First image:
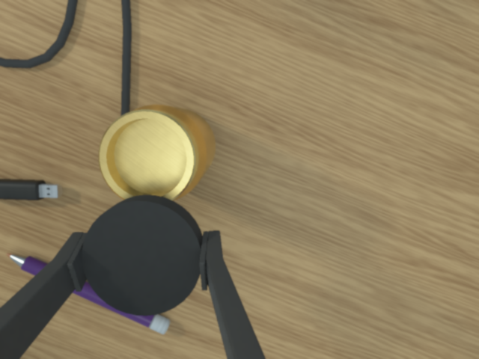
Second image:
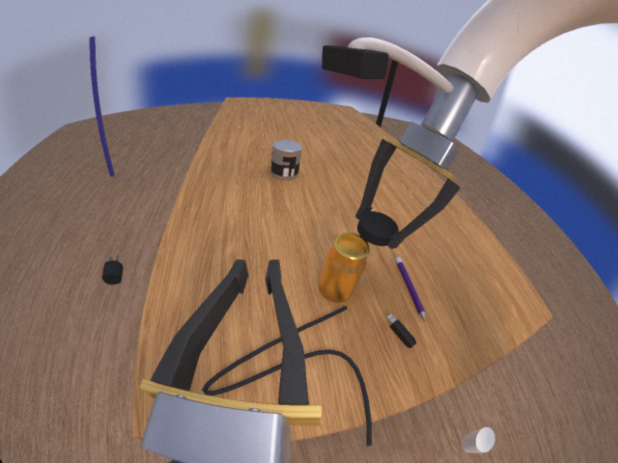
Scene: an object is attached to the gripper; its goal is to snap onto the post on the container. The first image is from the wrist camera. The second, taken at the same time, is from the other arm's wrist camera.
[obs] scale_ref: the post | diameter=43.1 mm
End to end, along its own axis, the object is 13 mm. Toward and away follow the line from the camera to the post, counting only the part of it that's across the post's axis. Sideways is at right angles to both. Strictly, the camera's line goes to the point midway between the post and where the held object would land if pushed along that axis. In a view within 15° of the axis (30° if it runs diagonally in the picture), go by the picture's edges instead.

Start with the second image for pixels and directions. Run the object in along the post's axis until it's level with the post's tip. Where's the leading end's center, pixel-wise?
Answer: [375, 234]
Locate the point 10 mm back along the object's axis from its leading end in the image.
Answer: [378, 226]
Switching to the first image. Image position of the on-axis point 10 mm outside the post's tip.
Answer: [140, 161]
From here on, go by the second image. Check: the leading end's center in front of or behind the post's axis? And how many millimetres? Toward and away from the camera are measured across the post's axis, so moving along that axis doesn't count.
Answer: Behind, 34.1 mm
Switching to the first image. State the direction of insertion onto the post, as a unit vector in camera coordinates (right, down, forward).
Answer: [0.01, -0.15, 0.99]
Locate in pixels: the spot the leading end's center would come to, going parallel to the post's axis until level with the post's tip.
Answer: [151, 246]
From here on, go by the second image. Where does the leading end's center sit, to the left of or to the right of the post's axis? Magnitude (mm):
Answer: Right, 20.6 mm
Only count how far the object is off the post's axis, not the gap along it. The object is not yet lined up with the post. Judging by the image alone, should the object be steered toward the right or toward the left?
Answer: Toward the left
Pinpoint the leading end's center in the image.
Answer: [376, 232]
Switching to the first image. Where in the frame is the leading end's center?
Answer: [149, 249]
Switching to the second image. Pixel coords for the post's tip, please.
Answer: [352, 244]
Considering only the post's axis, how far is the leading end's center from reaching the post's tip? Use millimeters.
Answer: 3.5 mm
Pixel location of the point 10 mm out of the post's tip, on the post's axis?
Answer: [354, 238]
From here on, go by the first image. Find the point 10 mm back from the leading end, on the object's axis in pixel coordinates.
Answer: [143, 256]
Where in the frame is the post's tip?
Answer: [146, 159]
